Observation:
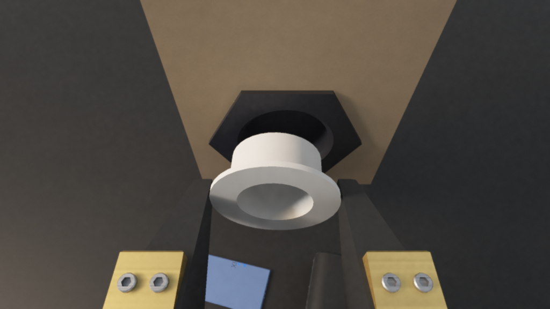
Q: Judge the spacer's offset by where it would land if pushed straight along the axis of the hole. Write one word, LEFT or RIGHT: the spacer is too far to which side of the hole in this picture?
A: LEFT
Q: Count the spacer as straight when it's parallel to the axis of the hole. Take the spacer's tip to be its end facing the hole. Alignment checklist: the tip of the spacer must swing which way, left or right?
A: left
